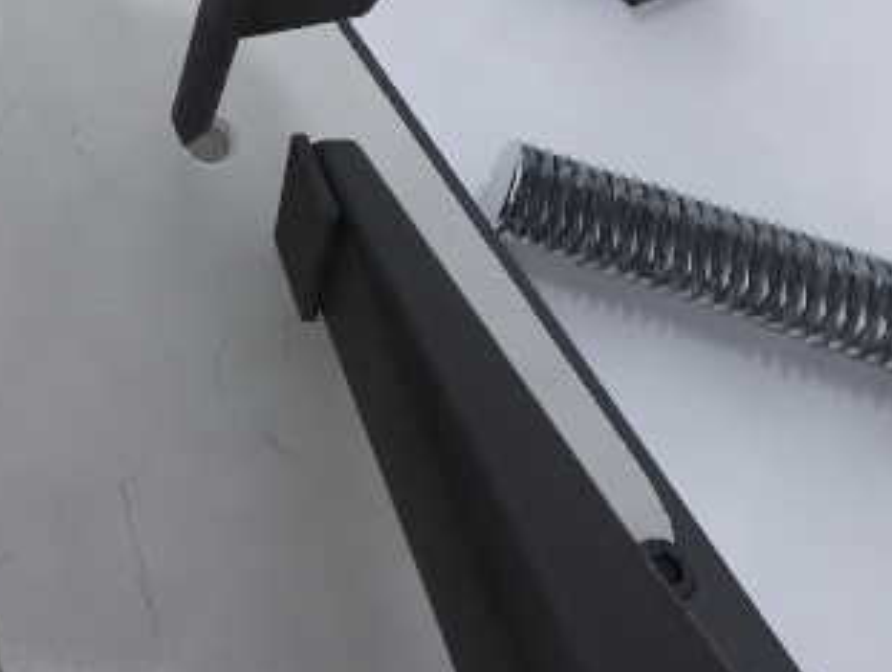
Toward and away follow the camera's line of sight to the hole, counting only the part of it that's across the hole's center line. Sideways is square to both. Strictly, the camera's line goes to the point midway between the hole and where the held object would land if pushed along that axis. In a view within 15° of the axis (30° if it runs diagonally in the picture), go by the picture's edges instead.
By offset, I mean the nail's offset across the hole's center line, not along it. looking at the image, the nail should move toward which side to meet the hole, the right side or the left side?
the right side

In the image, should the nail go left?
No

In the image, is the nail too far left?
Yes

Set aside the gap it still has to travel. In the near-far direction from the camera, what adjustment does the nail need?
Move it farther from the camera.
